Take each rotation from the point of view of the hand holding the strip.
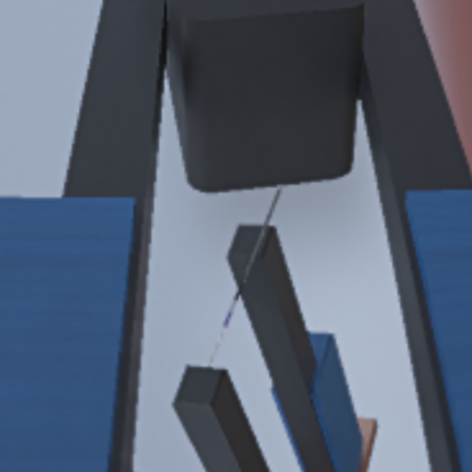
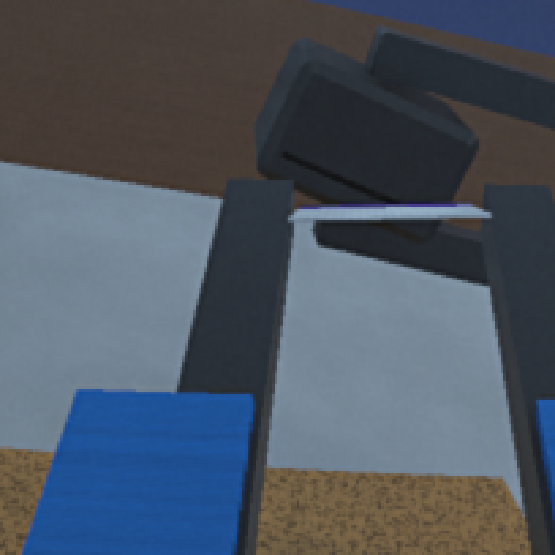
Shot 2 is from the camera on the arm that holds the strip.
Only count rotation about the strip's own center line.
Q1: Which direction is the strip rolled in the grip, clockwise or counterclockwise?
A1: counterclockwise
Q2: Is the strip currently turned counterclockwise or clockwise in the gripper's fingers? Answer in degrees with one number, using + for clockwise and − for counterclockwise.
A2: -2.4
